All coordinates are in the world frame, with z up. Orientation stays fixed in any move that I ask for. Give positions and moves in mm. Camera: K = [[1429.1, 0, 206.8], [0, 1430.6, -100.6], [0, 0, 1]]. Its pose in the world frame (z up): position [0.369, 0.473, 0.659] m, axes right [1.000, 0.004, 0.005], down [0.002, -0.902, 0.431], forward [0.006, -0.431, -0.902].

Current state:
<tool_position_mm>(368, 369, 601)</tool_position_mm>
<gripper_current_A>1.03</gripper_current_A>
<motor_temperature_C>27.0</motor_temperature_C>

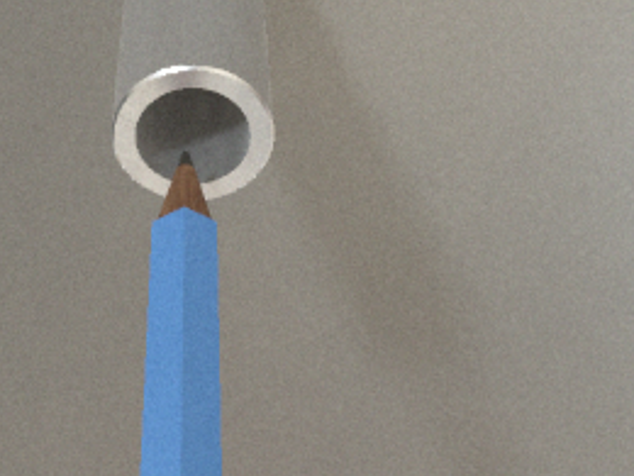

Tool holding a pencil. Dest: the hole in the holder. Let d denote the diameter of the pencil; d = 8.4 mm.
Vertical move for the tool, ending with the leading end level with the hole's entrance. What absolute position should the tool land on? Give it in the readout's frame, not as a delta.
(368, 369, 597)
